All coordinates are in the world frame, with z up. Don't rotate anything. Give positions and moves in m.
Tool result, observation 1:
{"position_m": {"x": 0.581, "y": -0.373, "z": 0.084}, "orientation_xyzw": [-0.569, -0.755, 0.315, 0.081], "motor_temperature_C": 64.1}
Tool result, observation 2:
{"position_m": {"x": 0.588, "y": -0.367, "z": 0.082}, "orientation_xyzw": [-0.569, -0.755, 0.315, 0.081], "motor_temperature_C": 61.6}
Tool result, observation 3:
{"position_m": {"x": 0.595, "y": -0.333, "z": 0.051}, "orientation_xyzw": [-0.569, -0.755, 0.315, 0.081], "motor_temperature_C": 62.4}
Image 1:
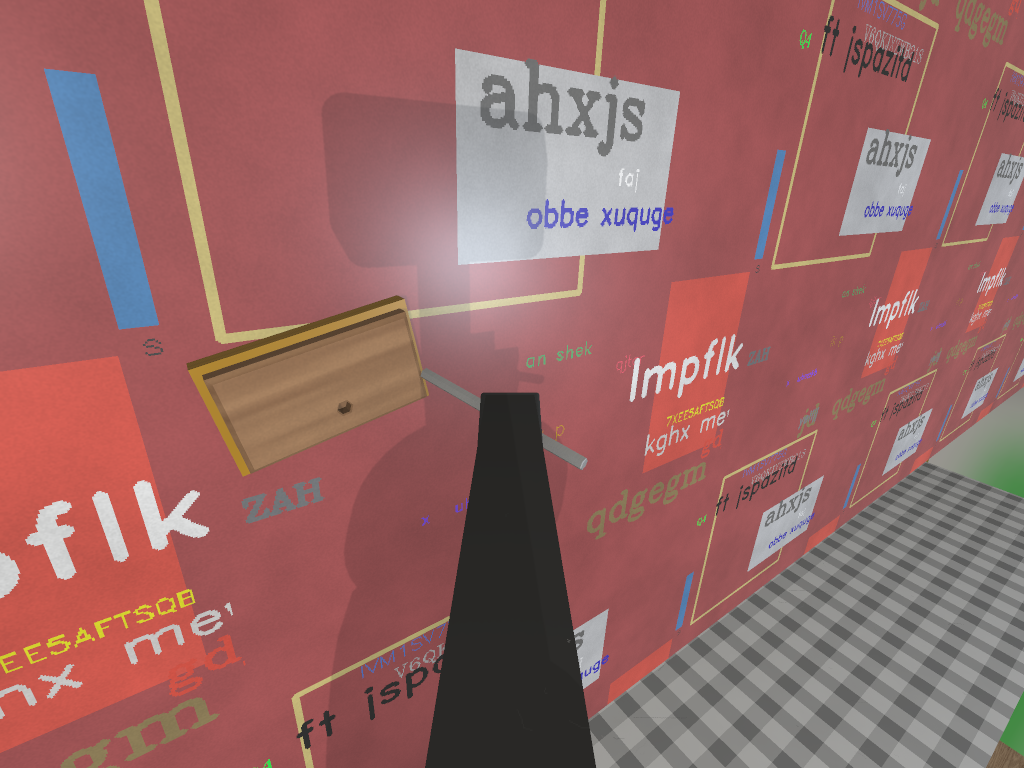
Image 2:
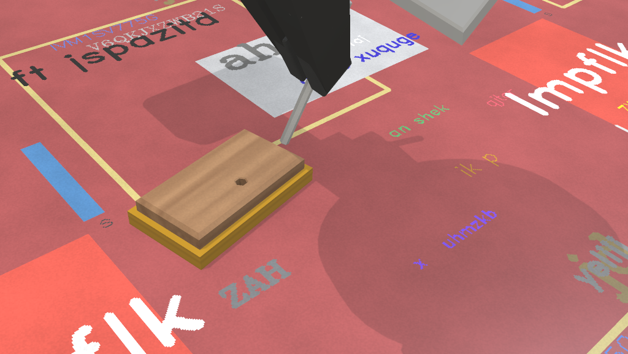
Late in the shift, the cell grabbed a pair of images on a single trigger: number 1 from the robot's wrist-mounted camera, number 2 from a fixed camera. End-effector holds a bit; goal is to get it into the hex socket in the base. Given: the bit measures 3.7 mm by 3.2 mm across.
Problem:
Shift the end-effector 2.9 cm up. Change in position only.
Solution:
{"x": 0.000, "y": 0.000, "z": 0.029}
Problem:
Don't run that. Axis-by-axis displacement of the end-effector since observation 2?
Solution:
{"x": 0.007, "y": 0.034, "z": -0.031}
